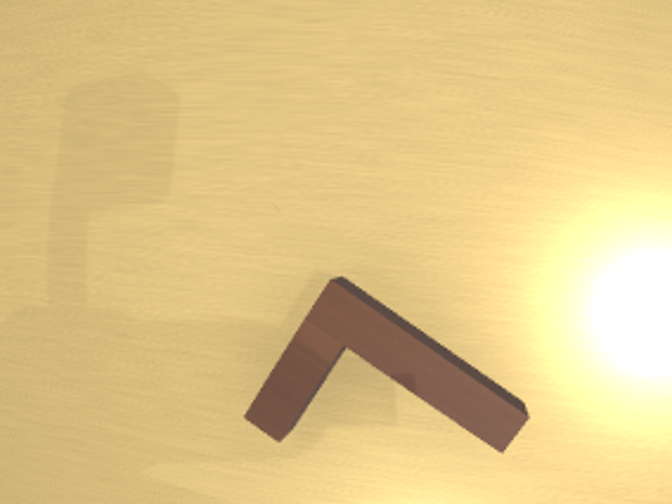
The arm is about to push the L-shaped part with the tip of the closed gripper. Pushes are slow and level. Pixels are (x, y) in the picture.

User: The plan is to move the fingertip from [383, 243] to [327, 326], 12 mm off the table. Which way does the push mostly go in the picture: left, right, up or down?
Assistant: down

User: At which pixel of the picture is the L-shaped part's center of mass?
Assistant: [377, 367]

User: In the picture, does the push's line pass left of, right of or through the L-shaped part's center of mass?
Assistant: Left of it

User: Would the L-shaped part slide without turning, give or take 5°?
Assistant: No
